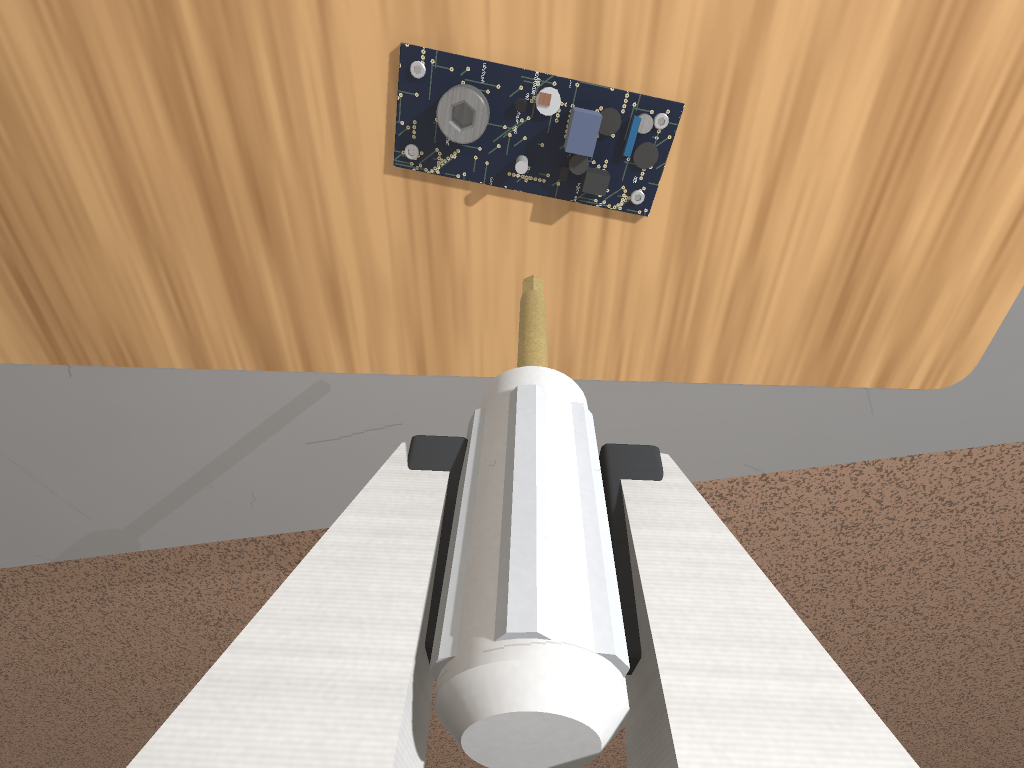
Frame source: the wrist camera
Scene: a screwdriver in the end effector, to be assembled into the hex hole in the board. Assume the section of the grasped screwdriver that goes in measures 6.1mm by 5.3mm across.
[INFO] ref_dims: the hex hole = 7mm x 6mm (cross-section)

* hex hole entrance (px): (462, 116)
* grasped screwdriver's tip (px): (532, 285)
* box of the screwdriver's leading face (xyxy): [522, 274, 543, 295]
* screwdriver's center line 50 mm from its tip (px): (532, 396)
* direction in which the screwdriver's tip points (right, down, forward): [0.03, -0.56, 0.83]
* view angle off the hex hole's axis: 10 degrees

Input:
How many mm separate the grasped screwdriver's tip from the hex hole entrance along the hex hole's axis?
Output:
Can't tell exactly from nearly end-on: probably 22 to 40 mm. A look from the side would help.
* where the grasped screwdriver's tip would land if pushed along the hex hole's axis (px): (533, 237)

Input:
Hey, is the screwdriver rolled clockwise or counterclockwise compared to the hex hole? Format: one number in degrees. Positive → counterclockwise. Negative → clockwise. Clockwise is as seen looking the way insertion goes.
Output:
9

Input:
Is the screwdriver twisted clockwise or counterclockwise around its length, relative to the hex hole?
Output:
counterclockwise

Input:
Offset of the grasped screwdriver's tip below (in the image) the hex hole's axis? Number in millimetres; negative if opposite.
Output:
34.6

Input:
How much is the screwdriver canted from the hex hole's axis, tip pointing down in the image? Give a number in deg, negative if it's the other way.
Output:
0
